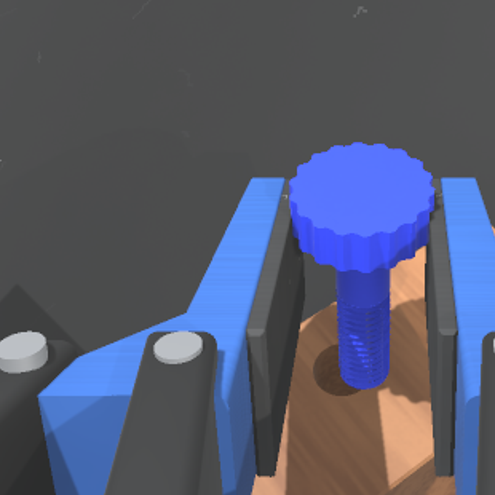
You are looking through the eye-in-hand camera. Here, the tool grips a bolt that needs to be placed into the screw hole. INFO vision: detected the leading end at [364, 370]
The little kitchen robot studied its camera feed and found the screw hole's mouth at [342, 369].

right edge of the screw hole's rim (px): [372, 366]
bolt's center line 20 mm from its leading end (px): [363, 280]
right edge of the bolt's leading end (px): [388, 368]
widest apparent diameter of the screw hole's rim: 60 px
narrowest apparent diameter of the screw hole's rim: 52 px
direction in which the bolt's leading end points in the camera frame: [-0.01, 0.80, 0.60]

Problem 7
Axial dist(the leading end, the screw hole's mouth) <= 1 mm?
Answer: yes
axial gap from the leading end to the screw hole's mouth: 0.6 mm
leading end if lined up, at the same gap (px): [342, 367]
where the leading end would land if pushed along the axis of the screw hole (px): [364, 372]

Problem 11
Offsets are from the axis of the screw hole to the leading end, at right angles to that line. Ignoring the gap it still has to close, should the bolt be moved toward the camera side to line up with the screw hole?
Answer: No

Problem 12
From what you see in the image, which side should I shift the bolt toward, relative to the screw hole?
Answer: The left

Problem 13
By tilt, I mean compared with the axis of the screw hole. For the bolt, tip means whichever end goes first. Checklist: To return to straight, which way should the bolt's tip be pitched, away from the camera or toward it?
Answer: The tip should be pitched 7° away from the camera.

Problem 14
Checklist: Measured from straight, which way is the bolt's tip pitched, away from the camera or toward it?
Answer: The tip is pitched 7° toward the camera.
